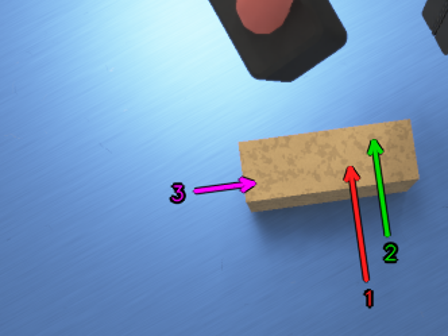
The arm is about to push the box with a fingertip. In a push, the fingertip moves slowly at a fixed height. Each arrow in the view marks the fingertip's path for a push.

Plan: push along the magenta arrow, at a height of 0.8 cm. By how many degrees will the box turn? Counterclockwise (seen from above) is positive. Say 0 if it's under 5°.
0
